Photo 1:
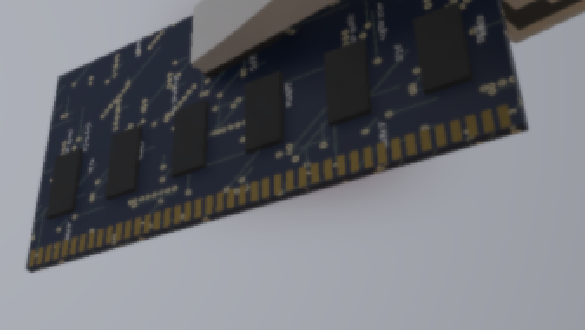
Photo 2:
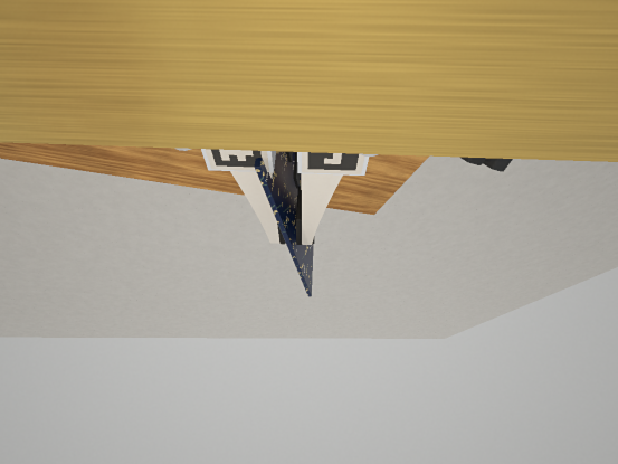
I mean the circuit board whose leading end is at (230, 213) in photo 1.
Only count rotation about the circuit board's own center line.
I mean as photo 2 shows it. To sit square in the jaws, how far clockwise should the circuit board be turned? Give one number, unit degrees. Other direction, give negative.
9.4
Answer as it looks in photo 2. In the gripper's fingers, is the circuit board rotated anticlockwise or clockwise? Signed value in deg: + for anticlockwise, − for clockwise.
9.4
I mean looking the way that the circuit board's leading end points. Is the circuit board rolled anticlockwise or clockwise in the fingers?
anticlockwise
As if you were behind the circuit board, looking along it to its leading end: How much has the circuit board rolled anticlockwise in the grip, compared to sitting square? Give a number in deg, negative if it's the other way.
9.4
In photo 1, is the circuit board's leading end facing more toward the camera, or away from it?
toward
